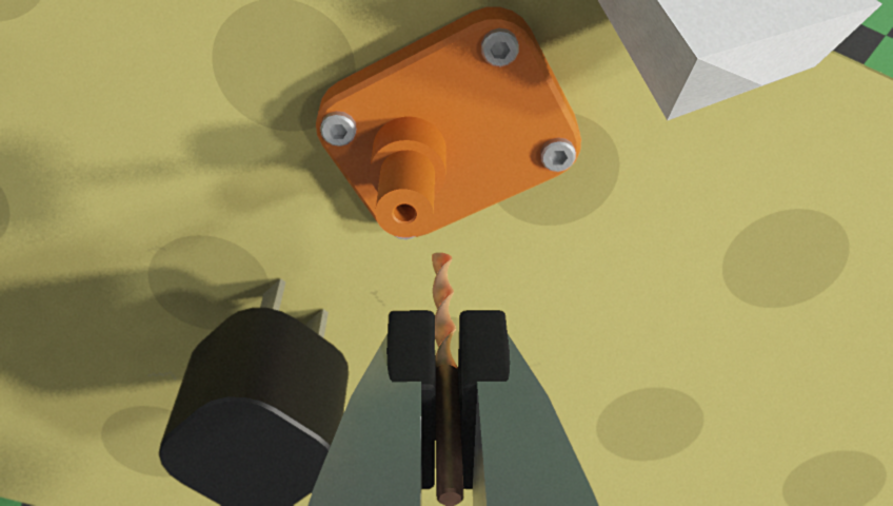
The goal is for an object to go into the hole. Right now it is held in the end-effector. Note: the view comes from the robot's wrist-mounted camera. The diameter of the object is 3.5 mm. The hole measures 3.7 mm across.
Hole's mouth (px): [404, 213]
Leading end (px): [442, 256]
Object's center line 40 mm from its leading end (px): [448, 439]
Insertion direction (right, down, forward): [0.01, -0.59, 0.80]
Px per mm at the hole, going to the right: 5.7
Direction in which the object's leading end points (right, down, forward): [-0.02, -0.60, 0.80]
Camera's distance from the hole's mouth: 15.6 cm
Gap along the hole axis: 9.0 mm
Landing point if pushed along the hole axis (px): [442, 225]
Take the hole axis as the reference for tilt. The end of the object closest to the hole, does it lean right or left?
It leans left.
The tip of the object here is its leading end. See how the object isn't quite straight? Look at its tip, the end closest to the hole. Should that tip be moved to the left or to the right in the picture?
Right
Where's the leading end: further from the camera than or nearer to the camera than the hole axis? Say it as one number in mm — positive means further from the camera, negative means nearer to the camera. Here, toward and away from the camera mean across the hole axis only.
2.1
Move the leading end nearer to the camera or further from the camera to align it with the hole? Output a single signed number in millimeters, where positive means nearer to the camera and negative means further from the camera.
2.1
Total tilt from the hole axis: 2°
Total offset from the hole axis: 7.1 mm
